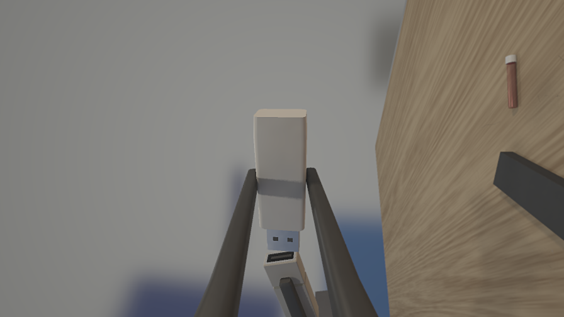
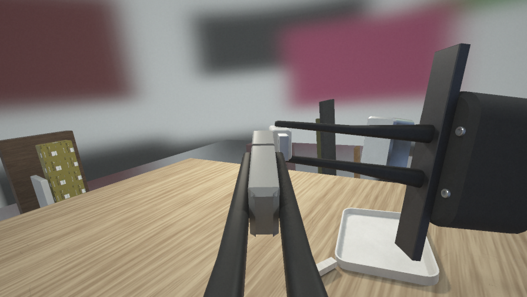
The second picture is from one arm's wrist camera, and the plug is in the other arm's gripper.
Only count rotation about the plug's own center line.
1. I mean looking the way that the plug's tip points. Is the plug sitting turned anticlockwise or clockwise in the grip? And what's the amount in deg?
8° clockwise
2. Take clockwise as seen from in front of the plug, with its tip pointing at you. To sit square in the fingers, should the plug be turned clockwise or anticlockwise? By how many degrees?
8° clockwise
